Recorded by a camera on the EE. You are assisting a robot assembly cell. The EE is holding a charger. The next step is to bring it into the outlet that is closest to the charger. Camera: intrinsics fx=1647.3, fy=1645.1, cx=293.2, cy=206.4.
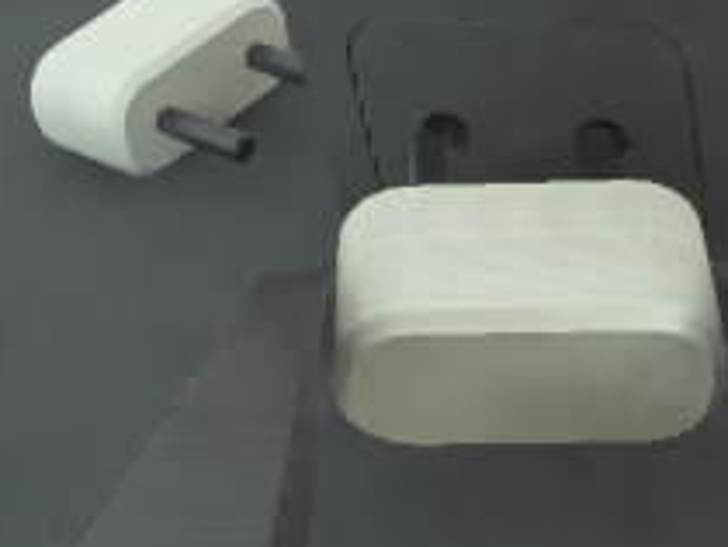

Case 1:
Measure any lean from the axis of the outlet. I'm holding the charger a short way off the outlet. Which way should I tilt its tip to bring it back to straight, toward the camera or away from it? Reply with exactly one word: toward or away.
toward
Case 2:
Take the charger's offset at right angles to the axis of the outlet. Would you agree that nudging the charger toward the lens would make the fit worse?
Yes
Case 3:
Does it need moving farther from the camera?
Yes.
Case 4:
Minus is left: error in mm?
-1 mm
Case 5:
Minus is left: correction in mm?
1 mm
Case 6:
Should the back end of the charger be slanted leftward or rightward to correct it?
It should be slanted leftward.
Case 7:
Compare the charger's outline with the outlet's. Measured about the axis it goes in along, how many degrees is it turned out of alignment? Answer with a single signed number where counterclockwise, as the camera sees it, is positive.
-9 degrees
